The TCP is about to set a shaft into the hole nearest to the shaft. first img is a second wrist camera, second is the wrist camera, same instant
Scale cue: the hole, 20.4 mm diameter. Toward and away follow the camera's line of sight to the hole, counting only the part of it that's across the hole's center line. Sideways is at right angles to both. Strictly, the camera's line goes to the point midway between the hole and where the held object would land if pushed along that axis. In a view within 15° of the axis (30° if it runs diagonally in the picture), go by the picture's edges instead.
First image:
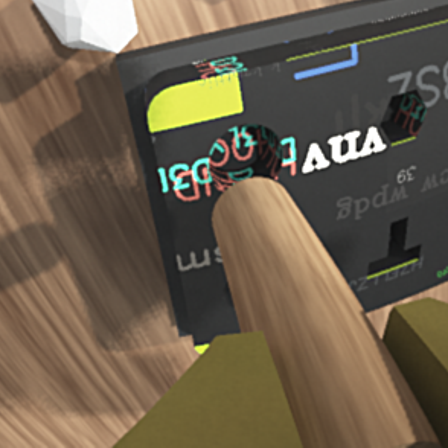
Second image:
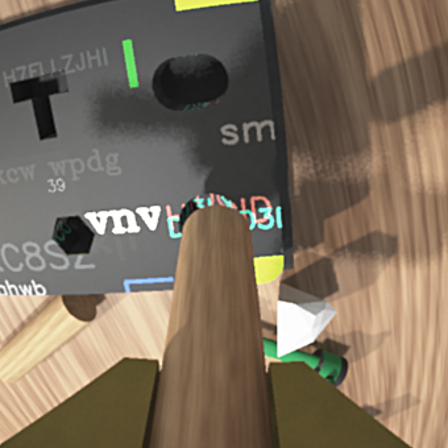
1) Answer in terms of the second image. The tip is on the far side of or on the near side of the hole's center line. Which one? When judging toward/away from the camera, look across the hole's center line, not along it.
Near side
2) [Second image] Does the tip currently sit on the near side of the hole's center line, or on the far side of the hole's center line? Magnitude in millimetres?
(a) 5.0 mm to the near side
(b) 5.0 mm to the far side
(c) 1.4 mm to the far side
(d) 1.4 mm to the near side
a
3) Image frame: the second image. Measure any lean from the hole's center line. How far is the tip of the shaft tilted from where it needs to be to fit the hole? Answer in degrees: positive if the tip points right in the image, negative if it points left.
-2°
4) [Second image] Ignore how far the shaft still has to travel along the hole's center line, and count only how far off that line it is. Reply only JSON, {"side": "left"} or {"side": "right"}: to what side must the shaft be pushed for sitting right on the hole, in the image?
{"side": "left"}
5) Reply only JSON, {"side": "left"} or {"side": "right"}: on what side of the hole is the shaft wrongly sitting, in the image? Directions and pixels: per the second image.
{"side": "right"}
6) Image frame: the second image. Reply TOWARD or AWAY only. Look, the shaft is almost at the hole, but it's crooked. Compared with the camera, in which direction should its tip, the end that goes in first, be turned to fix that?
AWAY
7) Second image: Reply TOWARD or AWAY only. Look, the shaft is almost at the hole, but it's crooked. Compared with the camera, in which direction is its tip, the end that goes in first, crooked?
TOWARD
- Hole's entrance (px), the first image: [246, 161]
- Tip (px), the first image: [252, 215]
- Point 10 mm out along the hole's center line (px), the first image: [256, 179]
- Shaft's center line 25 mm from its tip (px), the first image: [280, 277]
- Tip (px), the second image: [216, 235]
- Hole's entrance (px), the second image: [210, 224]
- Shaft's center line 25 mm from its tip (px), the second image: [215, 294]
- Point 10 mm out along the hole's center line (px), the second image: [208, 238]
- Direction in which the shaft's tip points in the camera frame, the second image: [0.05, -0.44, 0.89]
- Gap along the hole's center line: 17.8 mm
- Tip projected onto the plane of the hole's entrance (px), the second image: [219, 210]
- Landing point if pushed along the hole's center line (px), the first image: [235, 178]
